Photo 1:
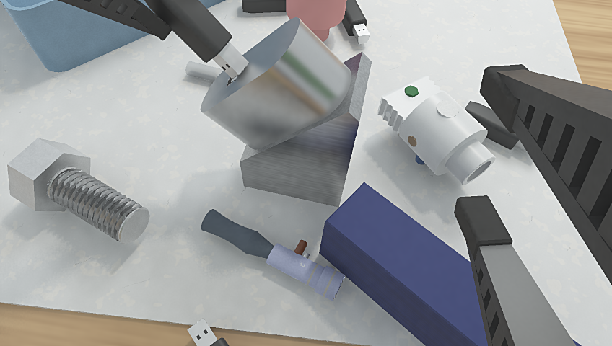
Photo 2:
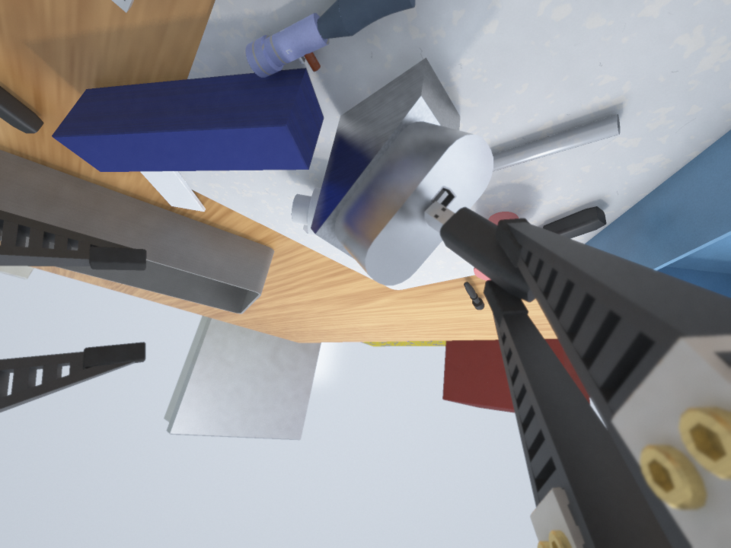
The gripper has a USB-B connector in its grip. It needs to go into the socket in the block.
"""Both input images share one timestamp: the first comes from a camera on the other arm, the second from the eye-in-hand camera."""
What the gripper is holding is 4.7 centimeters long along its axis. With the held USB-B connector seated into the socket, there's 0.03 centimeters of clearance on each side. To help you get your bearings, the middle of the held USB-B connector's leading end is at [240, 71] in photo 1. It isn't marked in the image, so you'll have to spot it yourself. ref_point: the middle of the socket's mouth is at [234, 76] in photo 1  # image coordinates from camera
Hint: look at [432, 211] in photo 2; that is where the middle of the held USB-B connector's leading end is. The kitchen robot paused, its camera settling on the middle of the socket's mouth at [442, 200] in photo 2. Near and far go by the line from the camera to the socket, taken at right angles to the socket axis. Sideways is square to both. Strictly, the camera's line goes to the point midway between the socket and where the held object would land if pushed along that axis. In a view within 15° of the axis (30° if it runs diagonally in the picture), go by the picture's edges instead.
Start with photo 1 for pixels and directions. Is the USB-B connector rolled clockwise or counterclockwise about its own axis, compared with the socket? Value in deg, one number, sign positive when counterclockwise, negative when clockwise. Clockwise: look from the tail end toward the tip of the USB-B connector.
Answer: -9
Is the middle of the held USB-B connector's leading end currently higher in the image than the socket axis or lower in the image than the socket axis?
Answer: Higher
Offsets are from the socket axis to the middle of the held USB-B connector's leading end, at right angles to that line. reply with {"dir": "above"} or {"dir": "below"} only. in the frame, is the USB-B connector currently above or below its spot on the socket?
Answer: {"dir": "above"}
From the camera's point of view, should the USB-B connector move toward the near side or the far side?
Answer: Toward the far side.
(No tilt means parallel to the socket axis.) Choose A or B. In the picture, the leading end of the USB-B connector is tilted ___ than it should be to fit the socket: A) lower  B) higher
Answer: A
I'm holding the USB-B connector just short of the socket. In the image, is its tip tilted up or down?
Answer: Down
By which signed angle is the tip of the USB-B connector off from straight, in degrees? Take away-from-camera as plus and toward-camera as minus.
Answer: -5°
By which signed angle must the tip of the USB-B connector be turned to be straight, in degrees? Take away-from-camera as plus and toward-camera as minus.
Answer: +5°
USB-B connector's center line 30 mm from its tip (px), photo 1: [185, 15]
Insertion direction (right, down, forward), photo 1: [0.70, 0.51, 0.50]
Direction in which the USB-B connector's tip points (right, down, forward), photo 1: [0.65, 0.62, 0.43]
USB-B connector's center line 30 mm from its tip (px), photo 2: [495, 253]
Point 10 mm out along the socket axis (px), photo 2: [460, 209]
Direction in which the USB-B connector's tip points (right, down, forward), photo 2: [-0.53, -0.58, 0.63]
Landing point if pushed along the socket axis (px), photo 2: [431, 211]
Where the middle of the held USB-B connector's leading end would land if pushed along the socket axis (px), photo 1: [241, 72]
